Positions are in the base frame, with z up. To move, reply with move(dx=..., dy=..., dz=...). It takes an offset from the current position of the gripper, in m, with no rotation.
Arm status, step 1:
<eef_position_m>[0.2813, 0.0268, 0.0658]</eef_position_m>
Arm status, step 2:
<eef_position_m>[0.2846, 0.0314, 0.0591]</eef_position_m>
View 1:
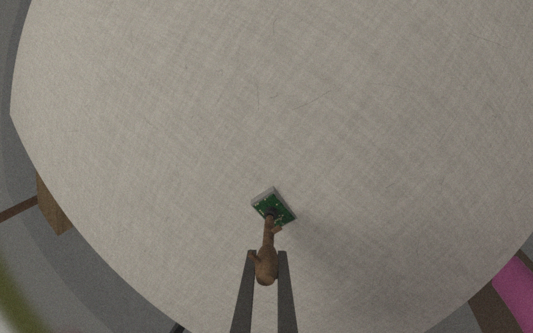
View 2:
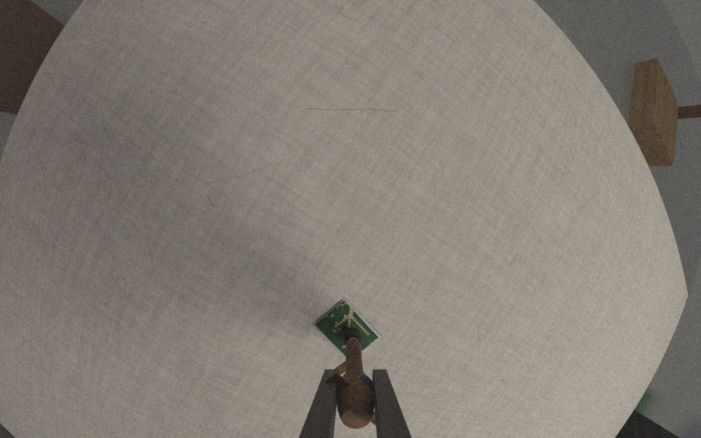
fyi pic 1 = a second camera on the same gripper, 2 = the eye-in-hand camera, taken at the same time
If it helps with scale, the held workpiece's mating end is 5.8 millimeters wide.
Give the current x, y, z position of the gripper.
[0.2846, 0.0314, 0.0591]
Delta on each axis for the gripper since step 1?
[0.0033, 0.0046, -0.0067]
